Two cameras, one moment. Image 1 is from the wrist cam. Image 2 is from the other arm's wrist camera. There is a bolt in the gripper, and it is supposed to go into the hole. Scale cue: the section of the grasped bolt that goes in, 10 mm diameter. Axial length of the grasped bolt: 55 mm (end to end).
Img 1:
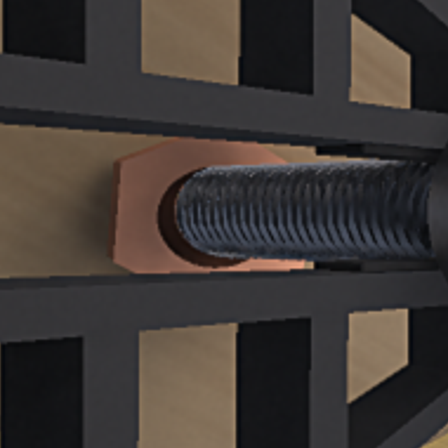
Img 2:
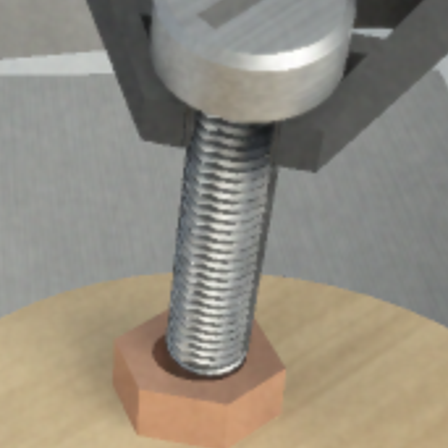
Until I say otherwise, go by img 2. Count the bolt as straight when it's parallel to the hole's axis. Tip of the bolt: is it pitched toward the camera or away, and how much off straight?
Away, 18°

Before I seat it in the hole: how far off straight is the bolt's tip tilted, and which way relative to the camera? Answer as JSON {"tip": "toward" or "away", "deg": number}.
{"tip": "away", "deg": 18}

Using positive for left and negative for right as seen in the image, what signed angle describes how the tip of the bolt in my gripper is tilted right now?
2°

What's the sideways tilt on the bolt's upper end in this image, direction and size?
Right, 2°

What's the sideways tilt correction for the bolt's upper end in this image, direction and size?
Left, 2°

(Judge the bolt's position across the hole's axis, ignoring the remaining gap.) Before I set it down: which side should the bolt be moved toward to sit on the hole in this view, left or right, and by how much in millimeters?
Left, 0.8 millimeters
